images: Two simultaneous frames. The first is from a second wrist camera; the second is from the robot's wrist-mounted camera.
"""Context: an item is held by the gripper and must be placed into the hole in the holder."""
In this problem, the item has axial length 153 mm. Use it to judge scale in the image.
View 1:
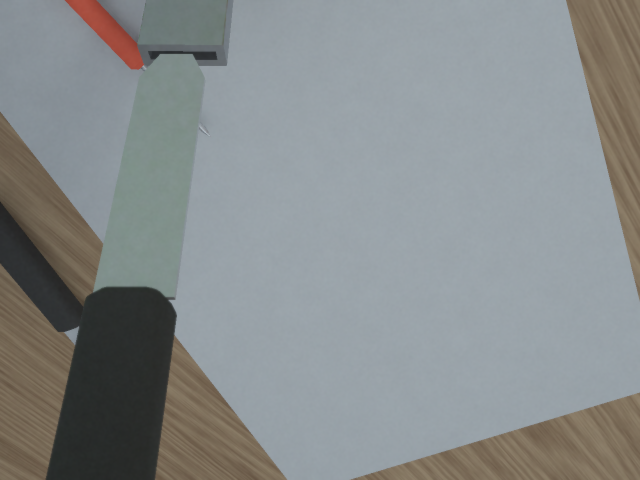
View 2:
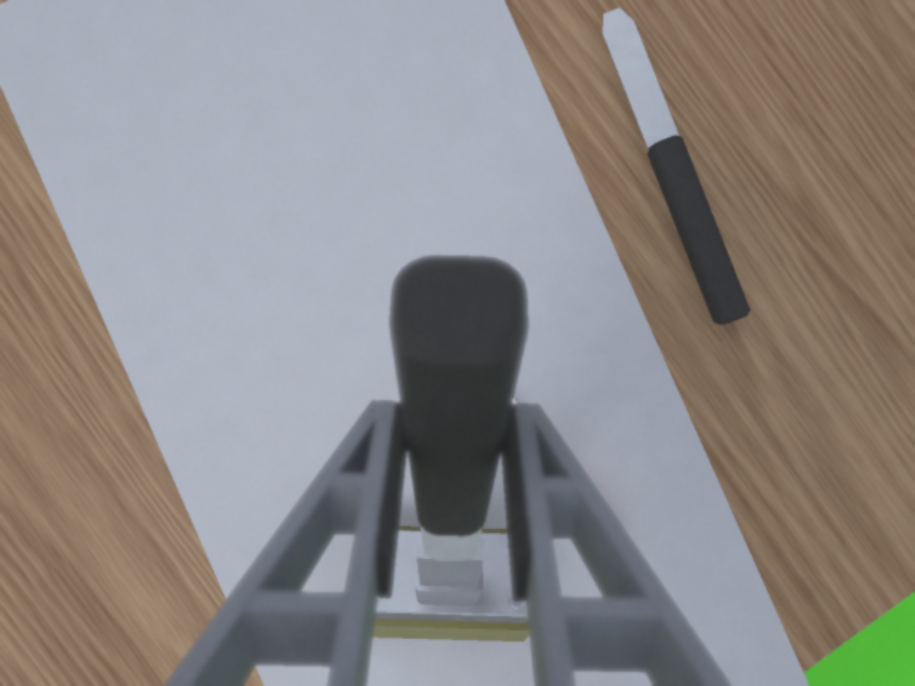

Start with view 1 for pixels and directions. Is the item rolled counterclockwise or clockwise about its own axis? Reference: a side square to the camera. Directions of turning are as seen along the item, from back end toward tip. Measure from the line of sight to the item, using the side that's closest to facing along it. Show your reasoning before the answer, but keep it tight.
Across its tip, its midline runs from [160, 55] to [192, 55]
Square to the camera, that would run from [160, 50] to [192, 59]
So it's rolled about 19° counterclockwise
So: Counterclockwise

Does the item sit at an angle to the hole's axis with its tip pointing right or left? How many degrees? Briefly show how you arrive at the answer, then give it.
Tip at [176, 55]
50 mm back along its center line: [145, 231]
If it were straight, that would be at [149, 238]
The difference has a component of 4.2 px left
At about 5.14 px/mm, that's 4.2 / 5.14 = 0.8 mm
Its back end leans asin(0.8 / 50) = 1° that way, so its tip points right
So: Right, 1 degree

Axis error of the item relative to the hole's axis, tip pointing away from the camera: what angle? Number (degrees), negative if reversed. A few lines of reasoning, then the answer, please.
Tip at [176, 55]
50 mm back along its center line: [145, 231]
If it were straight, that would be at [149, 238]
The difference has a component of 6.2 px towards the camera
At about 2.17 px/mm, that's 6.2 / 2.17 = 2.9 mm
Its back end leans asin(2.9 / 50) = 3° that way, so its tip points away from the camera
So: +3

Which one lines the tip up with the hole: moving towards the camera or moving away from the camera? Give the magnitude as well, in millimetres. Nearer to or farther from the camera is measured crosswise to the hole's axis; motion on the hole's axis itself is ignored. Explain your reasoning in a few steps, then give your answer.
View 1: tip at [176, 55], hole at [182, 55]
View 2: tip at [449, 559], hole at [450, 547]
Let g be the gap along the axis, d the offset away from view 1's camera, and s the offset to the right in view 1
s ≈ -1.5 mm
In view 1 it looks 0.2 mm out along the axis: 0.74 g + 0.68 d = 0.2
In view 2 it looks -3.7 mm out along the axis: 0.26 g + 0.93 d + 0.28 s = -3.7
Solving: g = 4.7 mm, d = -4.8 mm
So: Away, 4.8 mm

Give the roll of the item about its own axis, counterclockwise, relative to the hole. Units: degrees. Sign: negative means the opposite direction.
+1
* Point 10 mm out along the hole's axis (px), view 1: [178, 86]
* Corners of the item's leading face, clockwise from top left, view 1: [160, 54], [192, 54], [192, 56], [160, 56]
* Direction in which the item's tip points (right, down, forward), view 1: [0.00, -0.86, 0.51]
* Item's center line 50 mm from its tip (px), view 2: [451, 521]
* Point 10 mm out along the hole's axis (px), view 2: [450, 538]
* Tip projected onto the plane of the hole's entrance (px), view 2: [449, 563]
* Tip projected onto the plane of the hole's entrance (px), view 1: [178, 40]

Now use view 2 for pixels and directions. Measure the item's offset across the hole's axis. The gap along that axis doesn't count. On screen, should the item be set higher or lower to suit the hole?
higher
